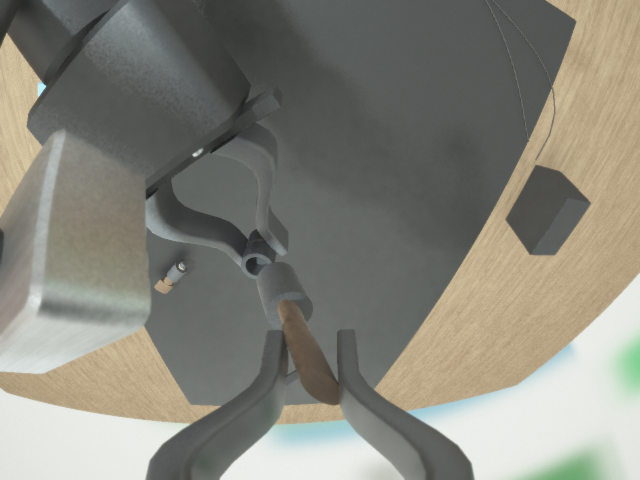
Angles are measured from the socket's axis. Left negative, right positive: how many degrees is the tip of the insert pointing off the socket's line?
-15°

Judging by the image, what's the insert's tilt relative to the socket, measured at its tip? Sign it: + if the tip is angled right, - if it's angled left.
-15°

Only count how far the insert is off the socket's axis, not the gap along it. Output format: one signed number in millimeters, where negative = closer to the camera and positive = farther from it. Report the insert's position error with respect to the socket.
-2.4

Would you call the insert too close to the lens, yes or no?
Yes

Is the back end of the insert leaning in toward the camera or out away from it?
toward

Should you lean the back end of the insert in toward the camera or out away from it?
away

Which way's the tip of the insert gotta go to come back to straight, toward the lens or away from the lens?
Toward

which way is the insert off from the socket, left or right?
right

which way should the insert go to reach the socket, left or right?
left

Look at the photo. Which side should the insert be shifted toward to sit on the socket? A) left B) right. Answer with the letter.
A
